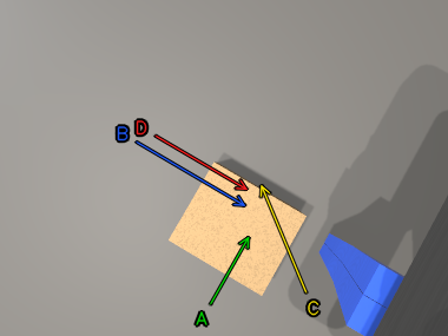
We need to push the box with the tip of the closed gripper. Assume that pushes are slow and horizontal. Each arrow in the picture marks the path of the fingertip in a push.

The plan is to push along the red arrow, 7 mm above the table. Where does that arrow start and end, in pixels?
From (155, 135) to (246, 189)

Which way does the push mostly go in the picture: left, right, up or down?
right

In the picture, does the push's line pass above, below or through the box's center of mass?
Above it

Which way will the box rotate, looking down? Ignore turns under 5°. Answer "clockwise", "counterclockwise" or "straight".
clockwise
